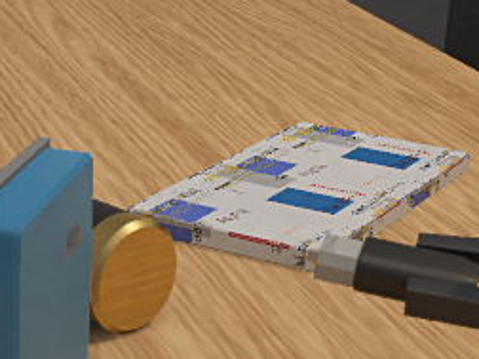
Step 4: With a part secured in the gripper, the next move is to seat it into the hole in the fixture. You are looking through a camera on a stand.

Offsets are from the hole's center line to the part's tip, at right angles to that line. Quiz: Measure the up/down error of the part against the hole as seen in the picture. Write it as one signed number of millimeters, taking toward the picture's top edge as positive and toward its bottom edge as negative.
+4.5 mm

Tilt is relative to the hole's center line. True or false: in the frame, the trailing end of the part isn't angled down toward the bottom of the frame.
False

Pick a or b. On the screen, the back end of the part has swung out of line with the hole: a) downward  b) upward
a

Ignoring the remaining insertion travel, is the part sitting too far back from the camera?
No.

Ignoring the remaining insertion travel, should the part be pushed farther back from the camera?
Yes.
